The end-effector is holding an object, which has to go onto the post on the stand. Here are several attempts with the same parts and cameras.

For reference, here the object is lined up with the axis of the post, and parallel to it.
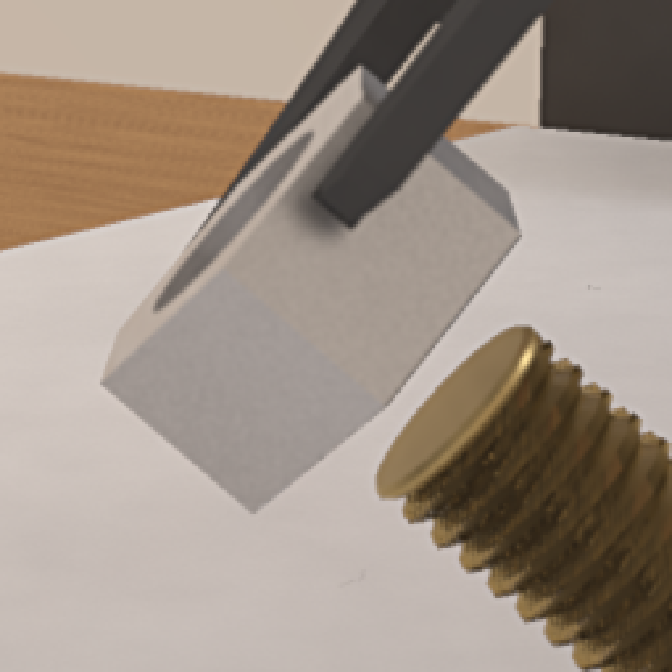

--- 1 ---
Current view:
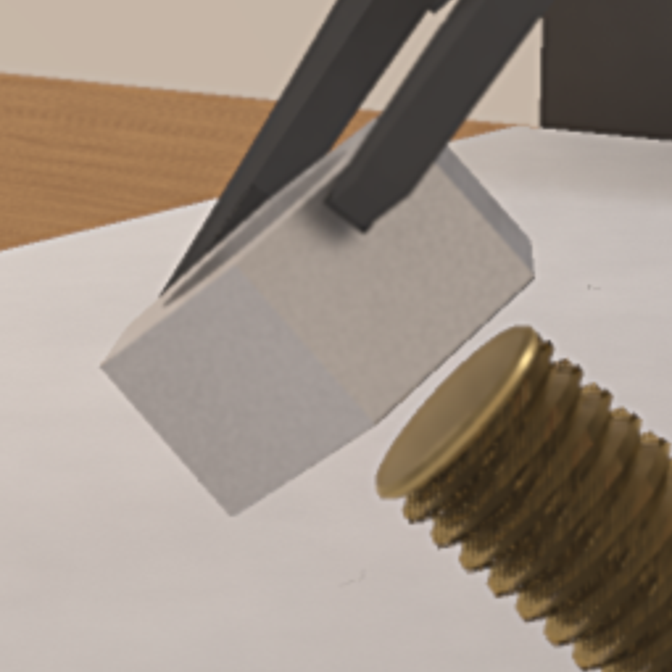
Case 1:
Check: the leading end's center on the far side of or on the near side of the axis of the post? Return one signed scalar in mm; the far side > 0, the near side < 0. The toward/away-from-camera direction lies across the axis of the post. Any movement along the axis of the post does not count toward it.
1.4
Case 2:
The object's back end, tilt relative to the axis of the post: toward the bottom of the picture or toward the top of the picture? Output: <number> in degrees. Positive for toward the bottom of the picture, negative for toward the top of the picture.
-8
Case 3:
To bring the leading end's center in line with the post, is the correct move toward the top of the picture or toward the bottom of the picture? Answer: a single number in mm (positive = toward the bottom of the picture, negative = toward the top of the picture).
-2.0
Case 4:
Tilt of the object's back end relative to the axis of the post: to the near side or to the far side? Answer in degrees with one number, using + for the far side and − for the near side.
2
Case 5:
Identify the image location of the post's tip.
(448, 406)

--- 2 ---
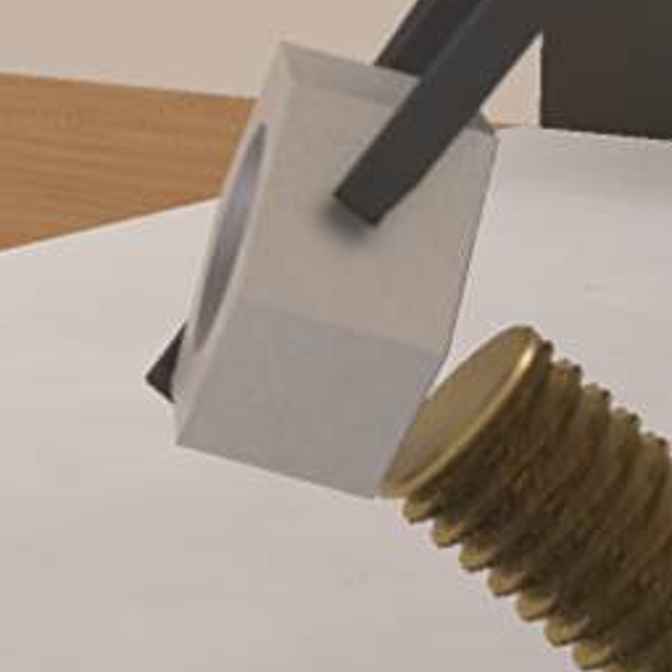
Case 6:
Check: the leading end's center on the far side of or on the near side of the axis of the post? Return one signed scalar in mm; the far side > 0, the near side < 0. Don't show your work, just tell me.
-1.1
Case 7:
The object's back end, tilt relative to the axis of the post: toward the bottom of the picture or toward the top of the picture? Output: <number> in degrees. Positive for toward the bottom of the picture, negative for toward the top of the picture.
25
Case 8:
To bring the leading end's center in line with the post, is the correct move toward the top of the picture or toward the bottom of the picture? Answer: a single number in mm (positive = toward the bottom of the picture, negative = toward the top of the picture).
7.0
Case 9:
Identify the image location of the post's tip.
(448, 406)

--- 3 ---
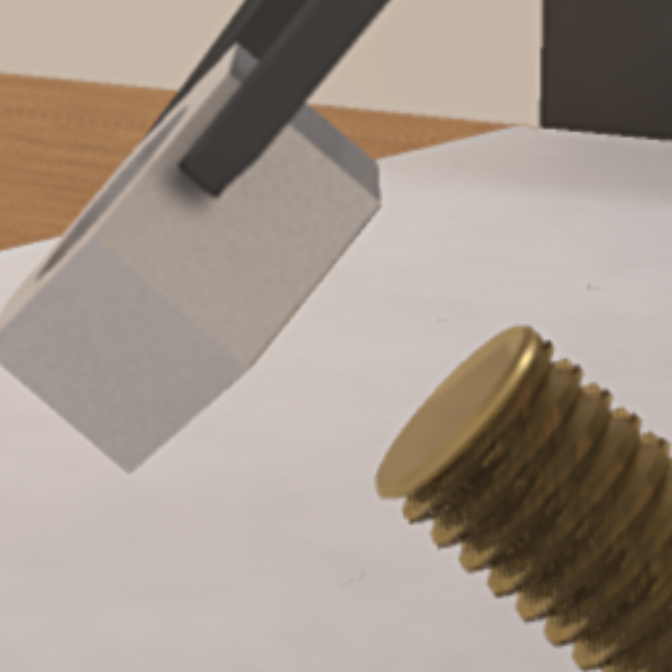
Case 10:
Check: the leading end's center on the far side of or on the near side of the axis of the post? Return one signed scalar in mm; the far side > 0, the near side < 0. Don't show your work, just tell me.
9.9
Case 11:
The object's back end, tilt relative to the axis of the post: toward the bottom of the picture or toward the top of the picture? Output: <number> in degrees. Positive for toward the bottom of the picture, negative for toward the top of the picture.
0
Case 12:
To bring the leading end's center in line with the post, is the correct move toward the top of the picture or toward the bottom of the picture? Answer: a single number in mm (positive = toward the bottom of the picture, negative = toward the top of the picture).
-5.9
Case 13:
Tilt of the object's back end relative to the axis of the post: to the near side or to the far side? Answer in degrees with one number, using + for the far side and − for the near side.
0
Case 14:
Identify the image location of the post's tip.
(448, 406)

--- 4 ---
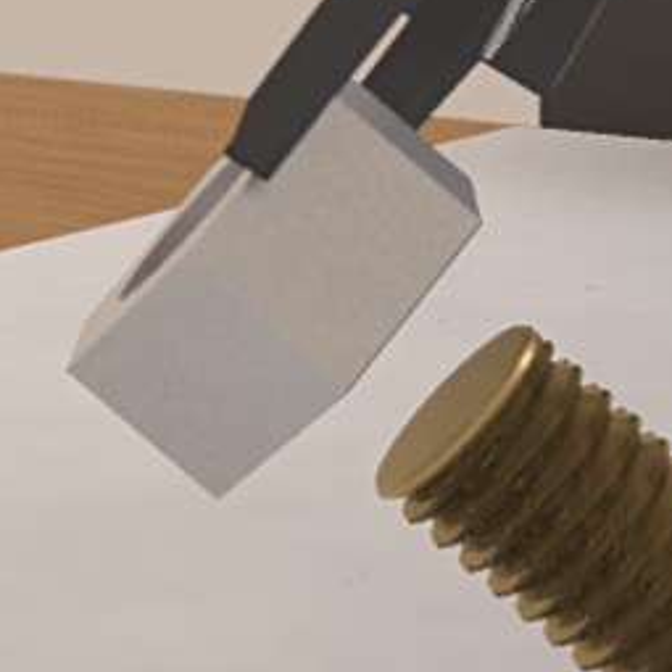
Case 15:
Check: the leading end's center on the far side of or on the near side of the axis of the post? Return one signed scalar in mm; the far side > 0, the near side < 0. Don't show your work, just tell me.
2.0
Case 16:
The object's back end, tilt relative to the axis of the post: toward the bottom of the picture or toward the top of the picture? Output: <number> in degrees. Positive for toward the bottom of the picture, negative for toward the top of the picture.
0
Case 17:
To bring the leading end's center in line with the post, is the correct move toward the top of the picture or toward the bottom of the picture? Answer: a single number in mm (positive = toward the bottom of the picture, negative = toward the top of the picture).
-1.4
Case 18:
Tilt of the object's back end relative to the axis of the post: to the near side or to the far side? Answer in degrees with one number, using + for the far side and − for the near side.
0
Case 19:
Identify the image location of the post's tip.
(448, 406)

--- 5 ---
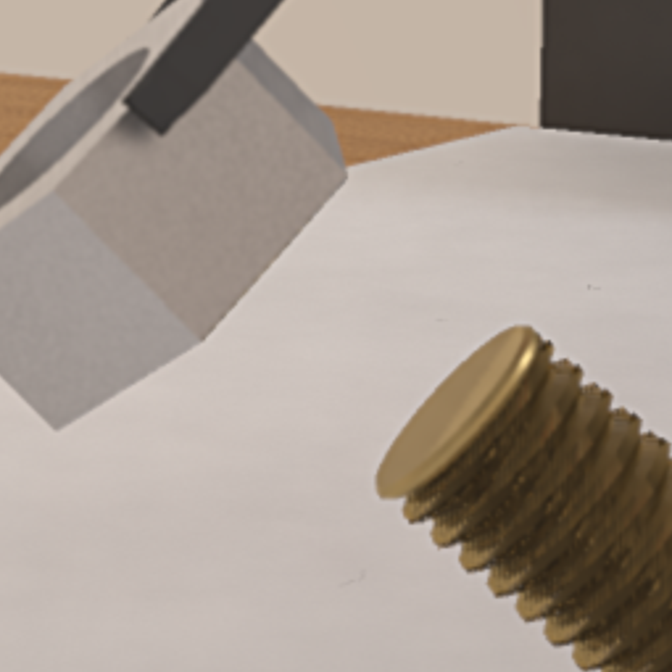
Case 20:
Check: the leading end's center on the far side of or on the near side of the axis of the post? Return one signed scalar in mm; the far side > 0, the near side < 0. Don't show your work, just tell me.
-2.7
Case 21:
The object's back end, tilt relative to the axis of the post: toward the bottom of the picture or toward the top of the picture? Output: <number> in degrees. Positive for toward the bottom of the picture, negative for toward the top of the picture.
-5
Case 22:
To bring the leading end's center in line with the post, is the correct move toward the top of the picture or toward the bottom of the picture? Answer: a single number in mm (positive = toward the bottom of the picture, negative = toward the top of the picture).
-6.4
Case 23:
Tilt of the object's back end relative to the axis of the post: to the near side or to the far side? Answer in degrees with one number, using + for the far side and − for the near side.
-7
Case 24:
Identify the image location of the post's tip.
(448, 406)

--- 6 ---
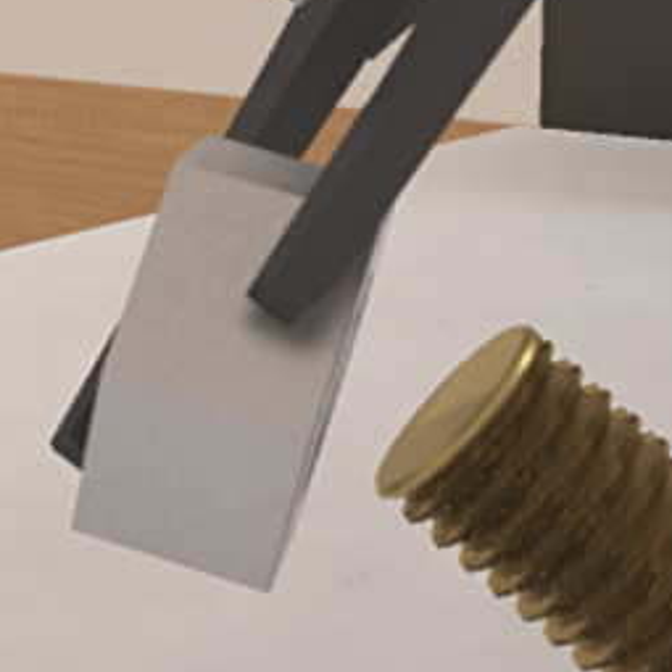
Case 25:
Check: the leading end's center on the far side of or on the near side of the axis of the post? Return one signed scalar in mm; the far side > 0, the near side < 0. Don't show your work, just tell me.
-7.8
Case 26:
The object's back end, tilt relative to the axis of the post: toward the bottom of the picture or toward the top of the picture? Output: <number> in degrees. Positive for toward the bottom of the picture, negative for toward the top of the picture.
24
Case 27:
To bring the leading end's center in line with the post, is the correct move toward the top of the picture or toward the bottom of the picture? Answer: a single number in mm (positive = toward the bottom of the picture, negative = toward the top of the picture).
-5.9
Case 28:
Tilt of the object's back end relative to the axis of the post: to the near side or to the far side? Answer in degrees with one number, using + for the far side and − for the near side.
11
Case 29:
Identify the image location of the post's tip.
(448, 406)

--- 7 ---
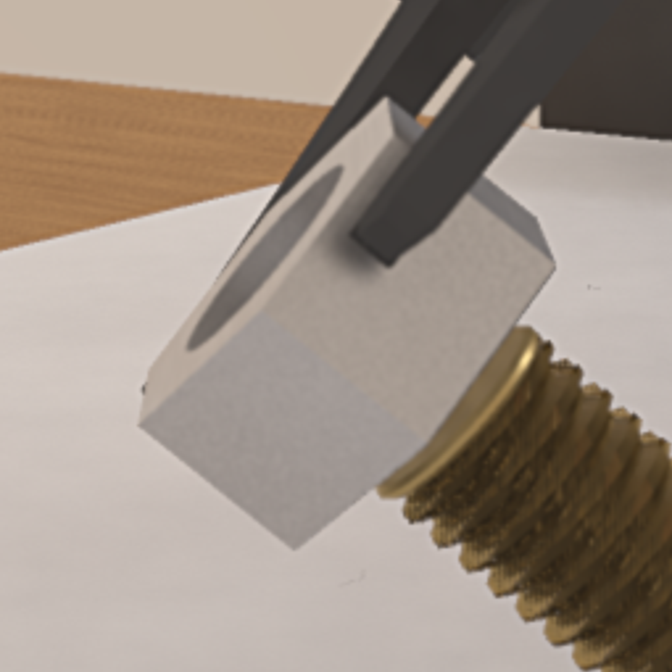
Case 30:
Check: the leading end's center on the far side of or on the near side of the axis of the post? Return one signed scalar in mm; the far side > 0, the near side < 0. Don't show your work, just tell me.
0.0
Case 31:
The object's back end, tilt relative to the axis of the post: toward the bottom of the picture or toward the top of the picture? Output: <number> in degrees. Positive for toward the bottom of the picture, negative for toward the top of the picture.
2
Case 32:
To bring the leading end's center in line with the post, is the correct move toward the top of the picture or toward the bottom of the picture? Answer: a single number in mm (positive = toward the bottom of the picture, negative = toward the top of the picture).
-0.1
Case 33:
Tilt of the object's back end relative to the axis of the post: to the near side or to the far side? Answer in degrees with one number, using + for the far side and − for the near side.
-1
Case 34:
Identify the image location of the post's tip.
(448, 406)
